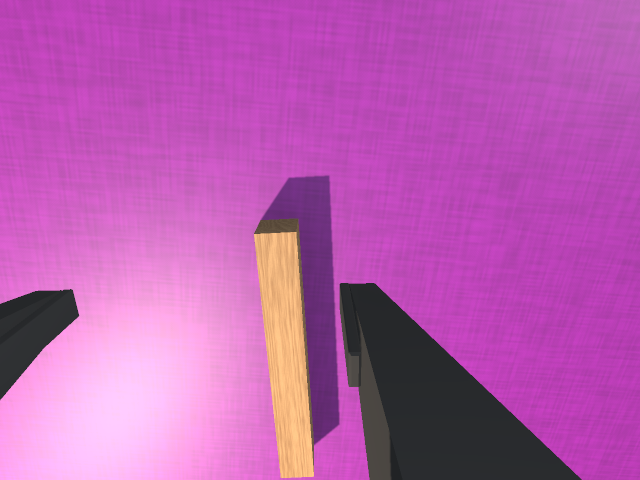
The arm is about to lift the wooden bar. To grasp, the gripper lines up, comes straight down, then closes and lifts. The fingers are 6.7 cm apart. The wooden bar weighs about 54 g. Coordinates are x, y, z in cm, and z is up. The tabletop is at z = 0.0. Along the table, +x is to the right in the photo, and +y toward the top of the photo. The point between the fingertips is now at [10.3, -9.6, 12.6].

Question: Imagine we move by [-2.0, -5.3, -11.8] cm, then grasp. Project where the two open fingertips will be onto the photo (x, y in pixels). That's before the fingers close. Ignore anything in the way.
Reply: [177, 285] and [292, 283]

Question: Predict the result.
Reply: A finger hits the wooden bar on the way in.

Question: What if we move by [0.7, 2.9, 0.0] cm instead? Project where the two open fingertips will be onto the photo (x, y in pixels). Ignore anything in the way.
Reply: [80, 189] and [370, 182]

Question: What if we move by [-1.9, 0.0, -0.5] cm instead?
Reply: [16, 292] and [266, 287]

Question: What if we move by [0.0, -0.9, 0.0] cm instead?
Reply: [84, 334] and [338, 328]
